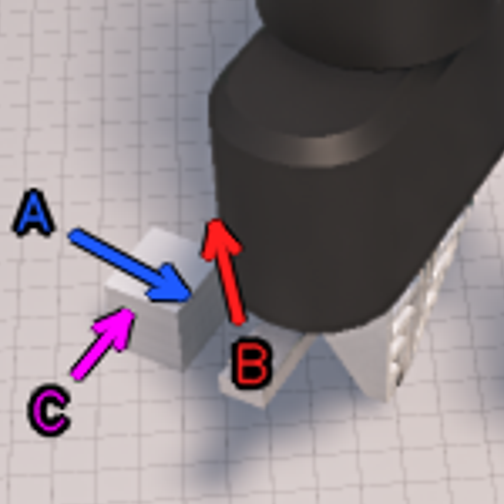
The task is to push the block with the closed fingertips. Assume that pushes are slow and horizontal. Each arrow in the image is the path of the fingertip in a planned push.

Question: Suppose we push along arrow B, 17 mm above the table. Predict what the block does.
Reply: It slides, and turns counterclockwise by about 35° (seen from above).
